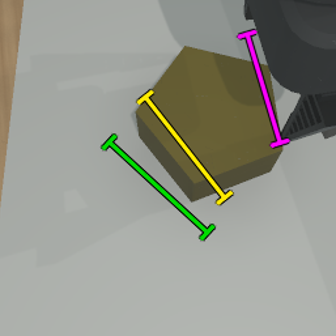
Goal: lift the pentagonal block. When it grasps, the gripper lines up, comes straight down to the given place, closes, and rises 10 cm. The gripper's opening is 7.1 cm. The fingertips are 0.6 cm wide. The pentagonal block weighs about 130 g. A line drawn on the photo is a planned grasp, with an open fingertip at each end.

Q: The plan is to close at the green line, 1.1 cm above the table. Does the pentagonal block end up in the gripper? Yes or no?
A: No
